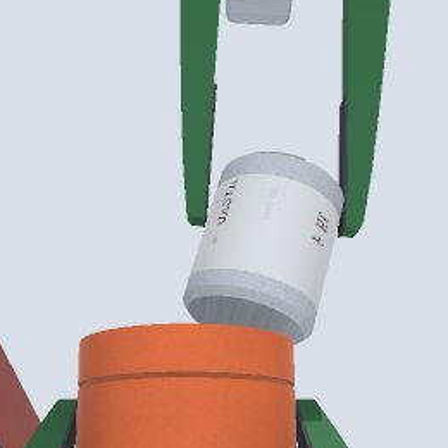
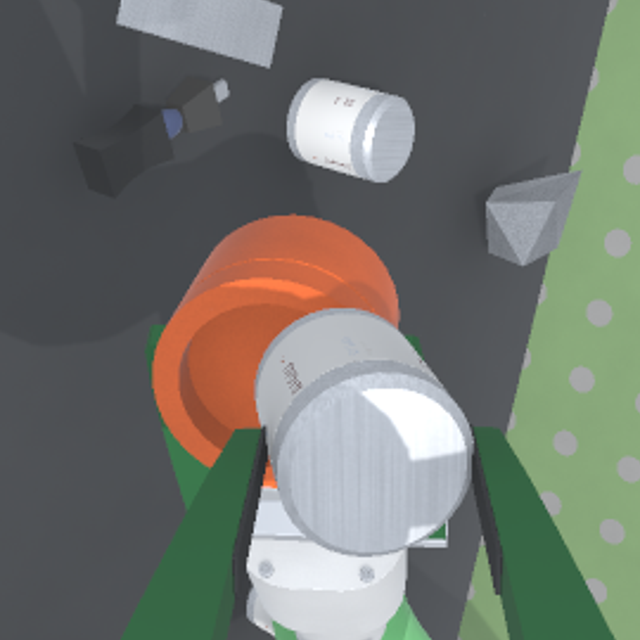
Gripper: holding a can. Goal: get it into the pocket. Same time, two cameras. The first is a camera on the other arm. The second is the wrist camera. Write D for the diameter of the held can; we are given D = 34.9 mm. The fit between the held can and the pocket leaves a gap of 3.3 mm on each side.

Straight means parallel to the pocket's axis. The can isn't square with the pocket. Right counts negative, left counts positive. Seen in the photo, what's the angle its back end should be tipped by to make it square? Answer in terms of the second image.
13°
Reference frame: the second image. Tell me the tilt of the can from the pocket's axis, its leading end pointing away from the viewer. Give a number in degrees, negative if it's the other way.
+12
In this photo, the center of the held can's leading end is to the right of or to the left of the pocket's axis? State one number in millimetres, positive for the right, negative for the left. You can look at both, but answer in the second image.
+13.3
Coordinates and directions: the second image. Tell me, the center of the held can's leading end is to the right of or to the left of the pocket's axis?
Right
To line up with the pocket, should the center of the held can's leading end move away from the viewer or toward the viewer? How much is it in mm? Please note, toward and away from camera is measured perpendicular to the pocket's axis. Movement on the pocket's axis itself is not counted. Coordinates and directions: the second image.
9.7 mm away
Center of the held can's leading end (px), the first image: (244, 323)
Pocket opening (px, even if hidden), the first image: (186, 346)
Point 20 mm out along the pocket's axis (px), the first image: (186, 269)
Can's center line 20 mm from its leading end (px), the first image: (263, 256)
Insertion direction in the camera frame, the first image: [0.00, 0.98, -0.20]
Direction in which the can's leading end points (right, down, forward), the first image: [-0.27, 0.91, -0.32]
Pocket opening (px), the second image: (271, 389)
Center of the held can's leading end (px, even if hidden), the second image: (336, 384)
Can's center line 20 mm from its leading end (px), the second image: (354, 420)
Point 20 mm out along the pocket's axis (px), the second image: (255, 437)
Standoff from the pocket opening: 7.2 mm
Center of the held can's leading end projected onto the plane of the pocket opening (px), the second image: (340, 368)
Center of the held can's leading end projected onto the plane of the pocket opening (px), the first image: (245, 350)
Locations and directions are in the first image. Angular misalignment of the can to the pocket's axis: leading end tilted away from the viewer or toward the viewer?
Toward
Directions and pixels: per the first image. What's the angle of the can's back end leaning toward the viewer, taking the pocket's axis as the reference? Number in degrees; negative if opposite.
-9
